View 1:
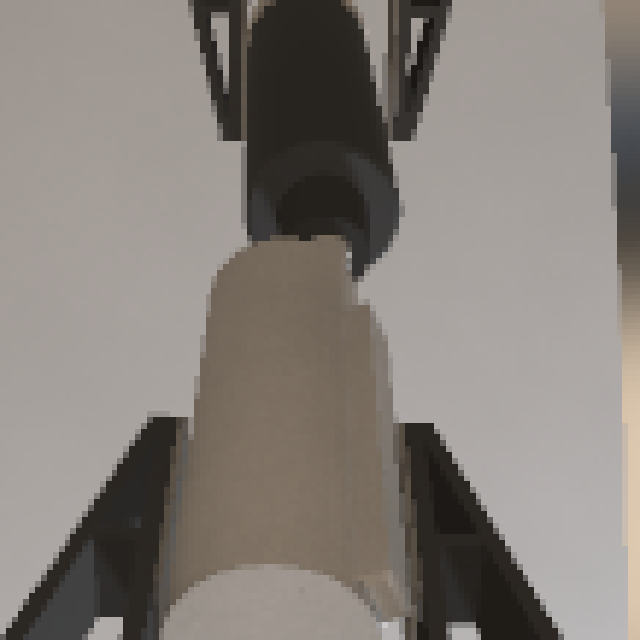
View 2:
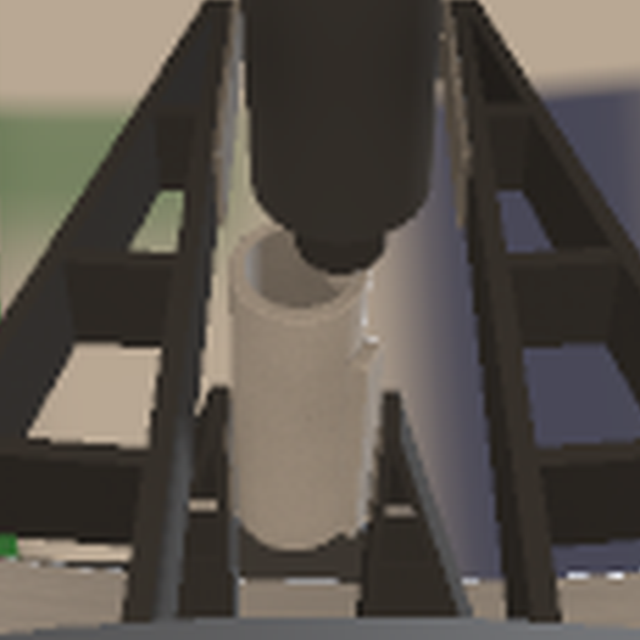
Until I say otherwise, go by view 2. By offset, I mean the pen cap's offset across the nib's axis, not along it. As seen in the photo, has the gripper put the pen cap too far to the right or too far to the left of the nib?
It has put it too far to the left.
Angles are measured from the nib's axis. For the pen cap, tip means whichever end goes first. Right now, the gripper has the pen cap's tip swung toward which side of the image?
Right
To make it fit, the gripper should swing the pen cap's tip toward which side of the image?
Left
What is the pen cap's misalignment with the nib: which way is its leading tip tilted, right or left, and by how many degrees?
Right, 2 degrees
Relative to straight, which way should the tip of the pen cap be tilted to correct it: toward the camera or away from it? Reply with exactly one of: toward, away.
toward
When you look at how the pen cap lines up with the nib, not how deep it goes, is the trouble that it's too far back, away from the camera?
Yes
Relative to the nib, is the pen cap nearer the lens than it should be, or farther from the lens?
Farther
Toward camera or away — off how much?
2.0 mm away from the camera.
